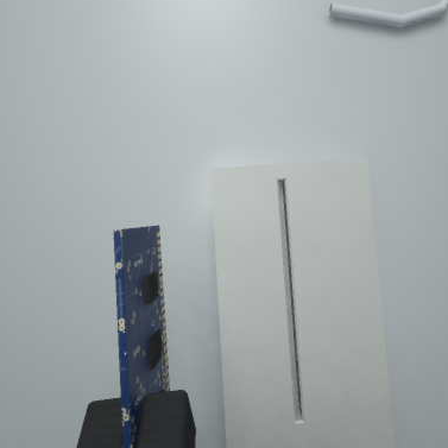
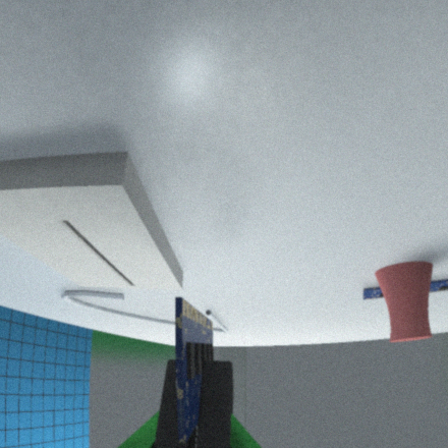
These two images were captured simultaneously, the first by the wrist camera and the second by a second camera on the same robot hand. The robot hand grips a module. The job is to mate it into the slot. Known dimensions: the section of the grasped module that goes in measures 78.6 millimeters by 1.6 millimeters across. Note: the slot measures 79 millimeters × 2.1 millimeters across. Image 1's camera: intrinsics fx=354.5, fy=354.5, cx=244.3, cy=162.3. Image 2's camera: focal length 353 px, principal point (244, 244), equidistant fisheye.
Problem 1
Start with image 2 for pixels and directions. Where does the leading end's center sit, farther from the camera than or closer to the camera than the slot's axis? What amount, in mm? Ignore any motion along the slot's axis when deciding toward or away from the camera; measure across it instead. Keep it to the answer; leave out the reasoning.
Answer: closer, 19.9 mm

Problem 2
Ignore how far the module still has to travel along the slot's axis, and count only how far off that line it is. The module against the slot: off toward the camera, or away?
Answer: toward the camera

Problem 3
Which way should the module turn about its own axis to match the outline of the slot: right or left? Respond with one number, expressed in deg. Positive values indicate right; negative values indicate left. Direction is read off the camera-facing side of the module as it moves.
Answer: 2

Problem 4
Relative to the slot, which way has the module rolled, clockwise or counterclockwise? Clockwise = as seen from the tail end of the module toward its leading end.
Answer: counterclockwise

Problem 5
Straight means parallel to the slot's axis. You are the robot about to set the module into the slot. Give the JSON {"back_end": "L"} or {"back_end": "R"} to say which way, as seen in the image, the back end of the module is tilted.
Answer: {"back_end": "R"}

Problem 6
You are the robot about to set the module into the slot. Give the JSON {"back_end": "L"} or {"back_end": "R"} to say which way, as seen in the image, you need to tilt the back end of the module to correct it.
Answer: {"back_end": "L"}

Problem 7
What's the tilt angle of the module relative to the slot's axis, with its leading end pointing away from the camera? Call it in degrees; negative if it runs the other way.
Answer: -3
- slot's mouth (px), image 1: (290, 297)
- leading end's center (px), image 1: (165, 371)
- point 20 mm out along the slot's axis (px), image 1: (302, 317)
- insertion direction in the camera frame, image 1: [-0.05, 0.09, 0.99]
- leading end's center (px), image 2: (200, 313)
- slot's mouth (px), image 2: (106, 262)
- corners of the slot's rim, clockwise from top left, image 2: (62, 223), (68, 223), (134, 285), (130, 285)
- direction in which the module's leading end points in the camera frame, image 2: [-0.04, -0.96, 0.28]
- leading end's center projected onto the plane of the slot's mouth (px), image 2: (202, 254)
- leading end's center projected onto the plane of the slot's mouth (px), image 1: (176, 340)

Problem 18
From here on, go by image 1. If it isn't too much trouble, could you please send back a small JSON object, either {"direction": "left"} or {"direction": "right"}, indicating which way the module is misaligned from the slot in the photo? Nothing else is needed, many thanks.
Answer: {"direction": "left"}

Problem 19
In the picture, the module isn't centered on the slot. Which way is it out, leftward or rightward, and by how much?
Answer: Leftward, 38.5 mm

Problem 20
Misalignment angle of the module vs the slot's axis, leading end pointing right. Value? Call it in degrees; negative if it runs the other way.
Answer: 2

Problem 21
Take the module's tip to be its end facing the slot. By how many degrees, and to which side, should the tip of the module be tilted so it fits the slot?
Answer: 2° to the left
